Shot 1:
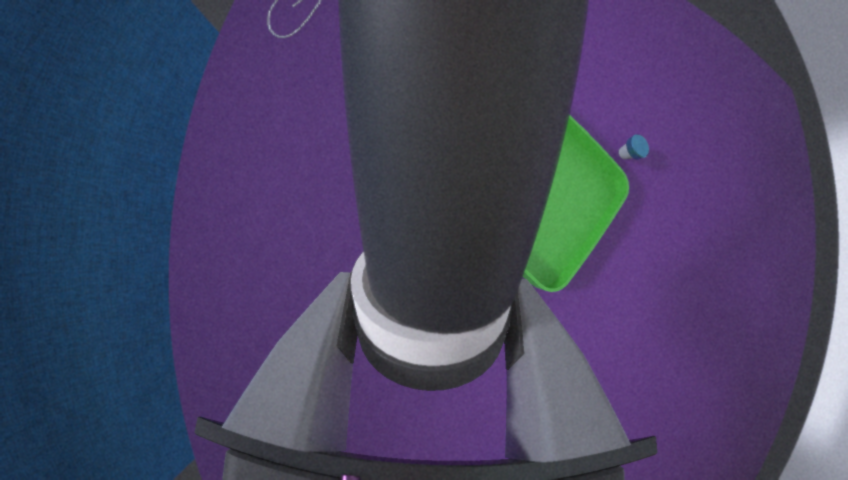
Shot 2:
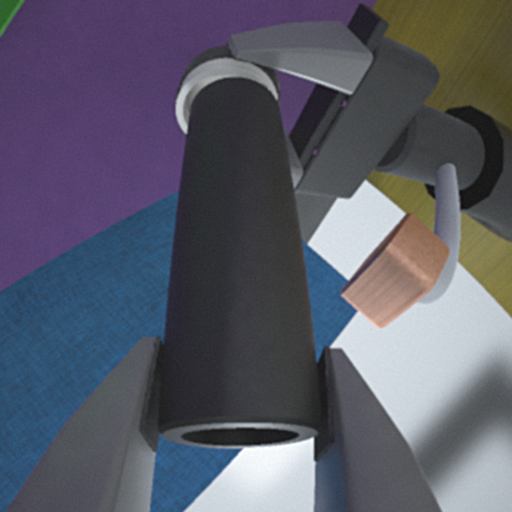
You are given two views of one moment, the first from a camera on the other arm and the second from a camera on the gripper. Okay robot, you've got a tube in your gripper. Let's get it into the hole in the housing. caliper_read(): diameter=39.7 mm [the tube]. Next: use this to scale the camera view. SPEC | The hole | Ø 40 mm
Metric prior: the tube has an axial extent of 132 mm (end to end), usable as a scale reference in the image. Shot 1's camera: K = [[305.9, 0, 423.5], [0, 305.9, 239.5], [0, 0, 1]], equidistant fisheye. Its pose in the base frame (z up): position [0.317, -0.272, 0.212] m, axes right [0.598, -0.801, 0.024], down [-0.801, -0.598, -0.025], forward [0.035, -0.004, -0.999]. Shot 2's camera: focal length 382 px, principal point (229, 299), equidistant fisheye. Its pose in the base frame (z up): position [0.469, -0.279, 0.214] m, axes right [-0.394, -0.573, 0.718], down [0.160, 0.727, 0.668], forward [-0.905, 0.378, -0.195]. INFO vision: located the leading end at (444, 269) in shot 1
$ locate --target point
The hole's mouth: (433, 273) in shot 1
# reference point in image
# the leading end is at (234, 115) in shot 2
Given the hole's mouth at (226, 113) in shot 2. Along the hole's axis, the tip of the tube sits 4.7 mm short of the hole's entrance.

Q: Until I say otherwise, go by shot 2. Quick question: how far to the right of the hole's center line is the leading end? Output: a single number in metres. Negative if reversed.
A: +0.0038
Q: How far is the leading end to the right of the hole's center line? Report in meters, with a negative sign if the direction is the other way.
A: +0.0038
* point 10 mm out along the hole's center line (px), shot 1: (434, 244)
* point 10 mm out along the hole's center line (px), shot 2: (224, 124)
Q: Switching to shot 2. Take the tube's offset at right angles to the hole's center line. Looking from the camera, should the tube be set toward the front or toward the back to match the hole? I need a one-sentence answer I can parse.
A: It should be set toward the back.
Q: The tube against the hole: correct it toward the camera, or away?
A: away
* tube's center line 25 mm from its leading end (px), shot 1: (451, 186)
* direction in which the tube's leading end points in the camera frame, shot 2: [0.00, -0.87, 0.50]
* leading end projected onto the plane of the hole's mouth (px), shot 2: (235, 110)
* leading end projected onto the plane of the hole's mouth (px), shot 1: (443, 281)
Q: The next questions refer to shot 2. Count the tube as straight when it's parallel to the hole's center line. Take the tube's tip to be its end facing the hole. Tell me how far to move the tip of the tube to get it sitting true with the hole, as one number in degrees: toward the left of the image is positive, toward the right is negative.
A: -4°
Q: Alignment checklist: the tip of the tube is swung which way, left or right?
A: left
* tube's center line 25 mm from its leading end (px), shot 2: (235, 149)
